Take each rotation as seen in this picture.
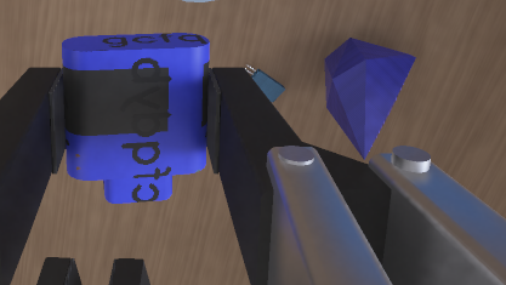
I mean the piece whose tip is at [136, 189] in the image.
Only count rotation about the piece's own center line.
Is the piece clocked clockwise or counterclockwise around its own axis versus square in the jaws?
Counterclockwise

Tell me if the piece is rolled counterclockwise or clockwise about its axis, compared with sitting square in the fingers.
Counterclockwise
